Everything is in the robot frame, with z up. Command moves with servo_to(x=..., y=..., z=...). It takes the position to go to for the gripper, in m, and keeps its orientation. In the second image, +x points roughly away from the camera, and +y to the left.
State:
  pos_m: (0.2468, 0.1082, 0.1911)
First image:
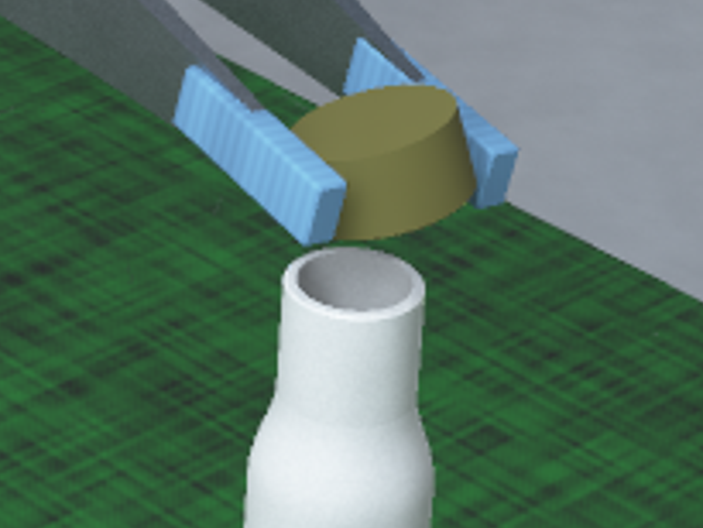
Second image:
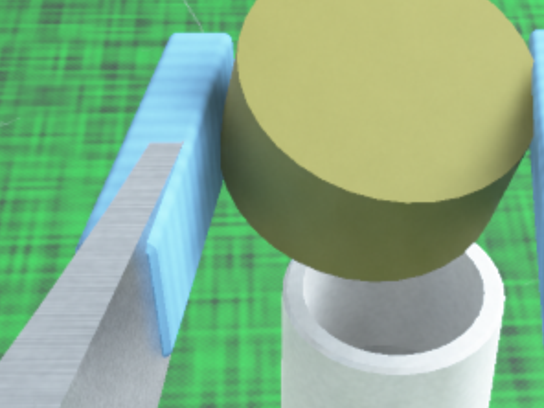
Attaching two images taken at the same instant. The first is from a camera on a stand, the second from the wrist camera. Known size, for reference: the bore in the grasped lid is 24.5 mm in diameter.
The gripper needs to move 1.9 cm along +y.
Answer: servo_to(x=0.2468, y=0.1272, z=0.1911)
